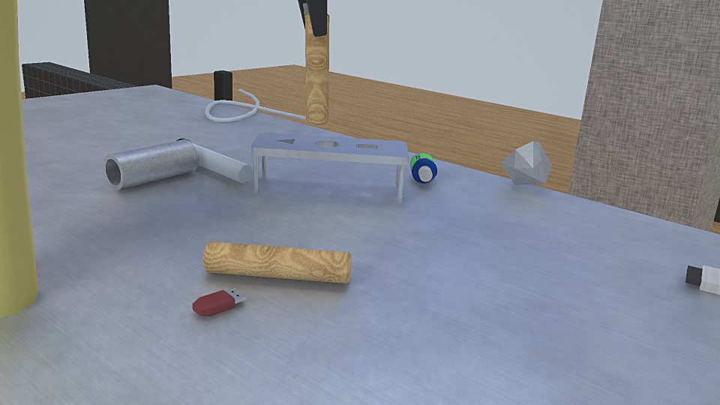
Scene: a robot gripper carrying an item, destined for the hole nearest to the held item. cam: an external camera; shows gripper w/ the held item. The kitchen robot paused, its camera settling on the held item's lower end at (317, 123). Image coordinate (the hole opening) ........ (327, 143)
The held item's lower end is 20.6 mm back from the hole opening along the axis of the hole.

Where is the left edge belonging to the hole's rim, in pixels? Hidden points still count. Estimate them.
(315, 143)
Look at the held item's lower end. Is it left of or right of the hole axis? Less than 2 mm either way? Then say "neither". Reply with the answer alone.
left
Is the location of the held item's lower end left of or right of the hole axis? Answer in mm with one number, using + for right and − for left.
-11.0
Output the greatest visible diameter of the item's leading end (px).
19 px
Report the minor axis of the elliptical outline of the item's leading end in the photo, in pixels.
4 px
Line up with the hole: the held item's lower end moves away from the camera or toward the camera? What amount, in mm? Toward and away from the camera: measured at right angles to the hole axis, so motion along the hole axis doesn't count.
Hard to tell from this view: somewhere between 2.0 mm toward and 14.0 mm away. I'd look again from closer, or from another side.
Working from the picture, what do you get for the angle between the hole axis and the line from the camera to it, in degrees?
74.9°
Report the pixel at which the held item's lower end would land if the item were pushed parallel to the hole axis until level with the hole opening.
(316, 144)
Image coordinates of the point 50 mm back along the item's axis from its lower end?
(317, 71)
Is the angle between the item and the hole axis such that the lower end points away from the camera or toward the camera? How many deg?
toward, 1.0°
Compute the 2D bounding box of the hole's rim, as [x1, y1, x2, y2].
[315, 140, 340, 147]
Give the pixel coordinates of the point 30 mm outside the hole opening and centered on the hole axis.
(328, 113)
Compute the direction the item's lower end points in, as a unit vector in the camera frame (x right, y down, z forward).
[-0.02, 0.95, 0.32]
